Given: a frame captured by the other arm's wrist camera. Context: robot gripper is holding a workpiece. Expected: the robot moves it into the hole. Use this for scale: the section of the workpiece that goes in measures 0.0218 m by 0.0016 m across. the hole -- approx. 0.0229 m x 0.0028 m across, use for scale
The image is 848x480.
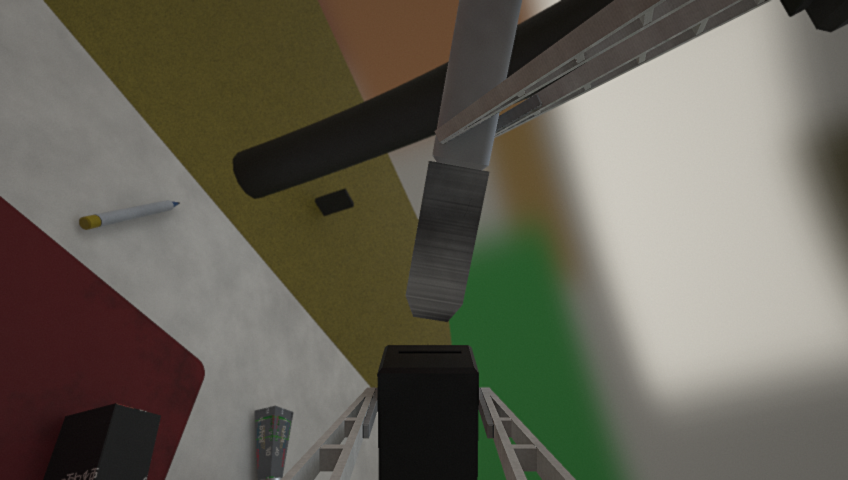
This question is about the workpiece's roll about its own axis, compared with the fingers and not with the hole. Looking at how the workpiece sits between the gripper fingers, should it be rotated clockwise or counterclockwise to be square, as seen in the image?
Clockwise

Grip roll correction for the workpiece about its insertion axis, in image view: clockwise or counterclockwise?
clockwise

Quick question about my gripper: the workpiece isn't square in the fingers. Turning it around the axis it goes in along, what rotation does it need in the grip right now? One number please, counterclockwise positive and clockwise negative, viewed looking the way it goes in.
-26°

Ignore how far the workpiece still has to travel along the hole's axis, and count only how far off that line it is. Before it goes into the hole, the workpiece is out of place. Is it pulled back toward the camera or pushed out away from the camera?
Pushed out

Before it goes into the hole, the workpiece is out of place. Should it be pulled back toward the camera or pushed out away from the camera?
Pulled back

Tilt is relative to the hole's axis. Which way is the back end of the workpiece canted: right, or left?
It's canted right.

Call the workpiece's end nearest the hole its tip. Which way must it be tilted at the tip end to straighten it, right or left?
right

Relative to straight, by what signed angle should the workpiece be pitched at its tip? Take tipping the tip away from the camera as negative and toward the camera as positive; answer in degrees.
+6°
